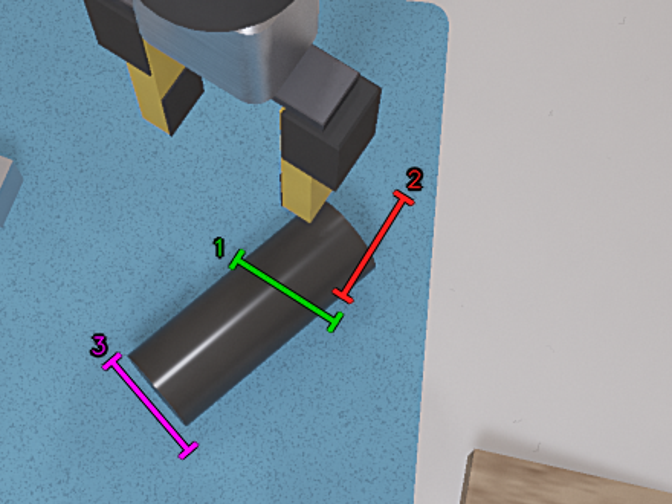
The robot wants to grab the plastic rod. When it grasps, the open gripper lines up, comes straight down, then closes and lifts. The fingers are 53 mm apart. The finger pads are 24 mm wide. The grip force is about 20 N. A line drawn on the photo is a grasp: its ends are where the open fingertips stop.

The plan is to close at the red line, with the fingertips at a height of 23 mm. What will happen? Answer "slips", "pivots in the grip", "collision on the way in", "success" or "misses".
collision on the way in
